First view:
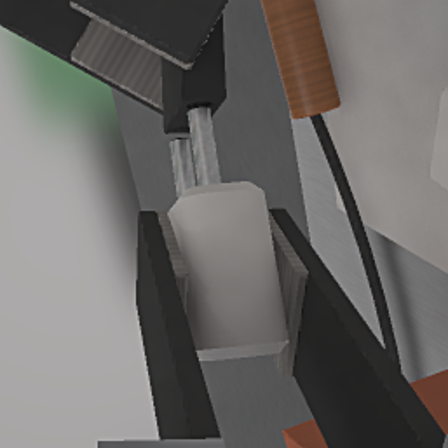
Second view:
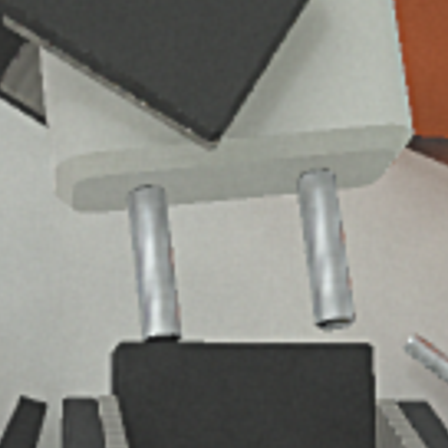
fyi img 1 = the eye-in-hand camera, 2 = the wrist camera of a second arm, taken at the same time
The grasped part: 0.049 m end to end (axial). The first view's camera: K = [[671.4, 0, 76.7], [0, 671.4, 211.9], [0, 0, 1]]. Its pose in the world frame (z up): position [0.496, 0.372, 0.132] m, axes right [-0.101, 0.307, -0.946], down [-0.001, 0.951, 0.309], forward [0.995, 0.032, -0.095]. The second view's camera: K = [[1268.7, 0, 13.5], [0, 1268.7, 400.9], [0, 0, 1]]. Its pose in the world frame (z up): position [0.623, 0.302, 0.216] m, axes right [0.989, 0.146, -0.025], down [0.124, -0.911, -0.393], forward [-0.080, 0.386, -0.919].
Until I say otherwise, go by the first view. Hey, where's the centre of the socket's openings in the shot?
x=192, y=118

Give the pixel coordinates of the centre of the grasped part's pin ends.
x=188, y=125

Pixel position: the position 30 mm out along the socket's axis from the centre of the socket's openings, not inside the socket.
x=197, y=260

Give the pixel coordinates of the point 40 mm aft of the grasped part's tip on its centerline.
x=215, y=313

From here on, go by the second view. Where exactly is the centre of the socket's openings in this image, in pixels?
x=238, y=347

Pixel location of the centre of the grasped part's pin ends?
x=249, y=334

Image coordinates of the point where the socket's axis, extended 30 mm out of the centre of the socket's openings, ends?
x=236, y=82

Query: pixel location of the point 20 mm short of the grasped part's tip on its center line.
x=227, y=162

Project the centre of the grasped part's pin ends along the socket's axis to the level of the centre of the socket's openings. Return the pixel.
x=249, y=346

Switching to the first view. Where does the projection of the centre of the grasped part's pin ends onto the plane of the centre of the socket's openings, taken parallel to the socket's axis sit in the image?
x=187, y=119

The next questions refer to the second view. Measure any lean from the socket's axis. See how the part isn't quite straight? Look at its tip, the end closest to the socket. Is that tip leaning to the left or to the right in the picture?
Right

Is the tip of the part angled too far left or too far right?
Too far right

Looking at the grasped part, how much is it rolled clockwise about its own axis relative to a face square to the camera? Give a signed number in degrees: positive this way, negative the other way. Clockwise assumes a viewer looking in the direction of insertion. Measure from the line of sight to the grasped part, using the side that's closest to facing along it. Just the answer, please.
-10

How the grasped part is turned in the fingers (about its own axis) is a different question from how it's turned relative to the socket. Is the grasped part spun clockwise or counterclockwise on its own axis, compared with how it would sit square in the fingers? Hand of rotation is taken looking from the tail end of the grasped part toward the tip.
clockwise

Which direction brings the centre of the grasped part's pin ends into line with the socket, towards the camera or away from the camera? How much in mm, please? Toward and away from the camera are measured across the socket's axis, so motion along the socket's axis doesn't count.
away, 0.5 mm

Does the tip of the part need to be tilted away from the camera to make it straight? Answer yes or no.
yes

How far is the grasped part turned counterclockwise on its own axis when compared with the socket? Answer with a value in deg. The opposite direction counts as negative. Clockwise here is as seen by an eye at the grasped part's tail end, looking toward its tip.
-3

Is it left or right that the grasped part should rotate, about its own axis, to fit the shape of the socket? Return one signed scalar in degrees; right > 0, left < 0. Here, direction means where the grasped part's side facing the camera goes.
3

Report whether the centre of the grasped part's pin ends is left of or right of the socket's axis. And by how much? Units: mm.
right, 1.1 mm

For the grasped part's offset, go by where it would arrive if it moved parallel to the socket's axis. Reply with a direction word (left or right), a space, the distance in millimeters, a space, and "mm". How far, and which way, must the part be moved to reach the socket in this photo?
left 1.1 mm

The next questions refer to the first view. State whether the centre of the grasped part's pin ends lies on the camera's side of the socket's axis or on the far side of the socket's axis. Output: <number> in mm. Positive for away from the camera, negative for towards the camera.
0.9

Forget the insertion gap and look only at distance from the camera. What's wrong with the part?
Too far from the camera.
